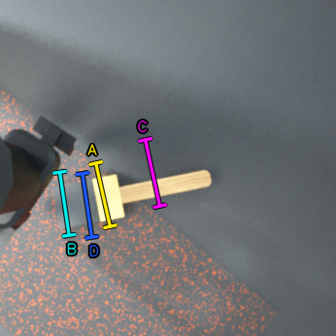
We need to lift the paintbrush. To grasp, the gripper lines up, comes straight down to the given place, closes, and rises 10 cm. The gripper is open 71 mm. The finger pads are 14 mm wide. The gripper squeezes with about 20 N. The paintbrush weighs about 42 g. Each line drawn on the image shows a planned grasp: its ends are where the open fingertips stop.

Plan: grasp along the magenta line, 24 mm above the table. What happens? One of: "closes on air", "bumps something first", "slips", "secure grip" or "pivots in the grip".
closes on air
